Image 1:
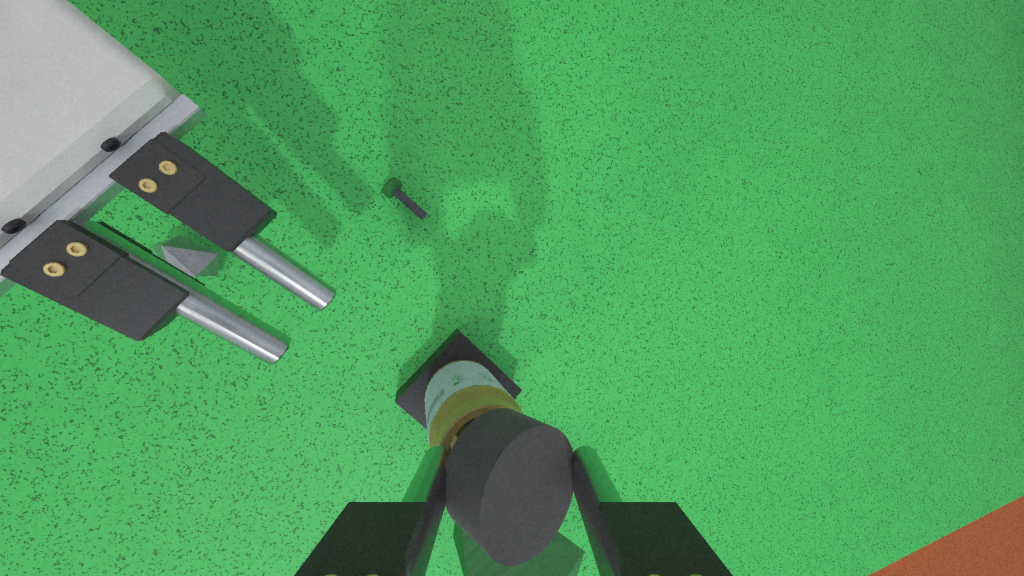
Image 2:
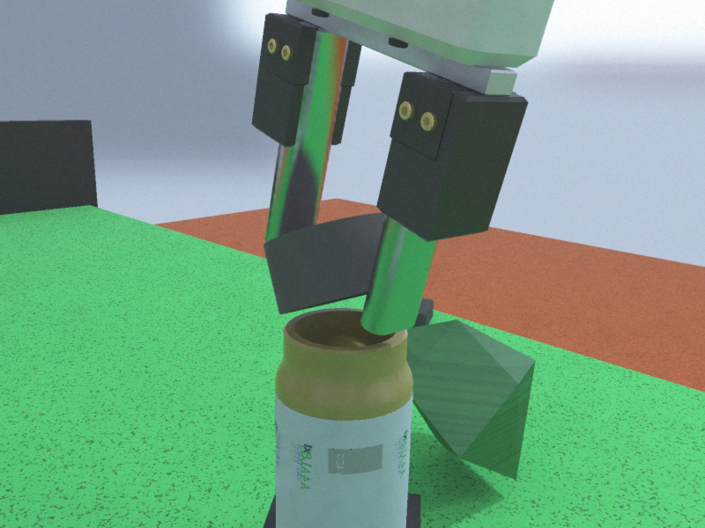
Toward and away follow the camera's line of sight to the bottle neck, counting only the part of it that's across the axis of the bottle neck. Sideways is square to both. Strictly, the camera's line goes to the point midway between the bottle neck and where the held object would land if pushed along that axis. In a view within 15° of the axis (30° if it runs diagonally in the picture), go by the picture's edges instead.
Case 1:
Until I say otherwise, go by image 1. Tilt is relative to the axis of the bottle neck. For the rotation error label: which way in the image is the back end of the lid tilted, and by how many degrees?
Right, 22°
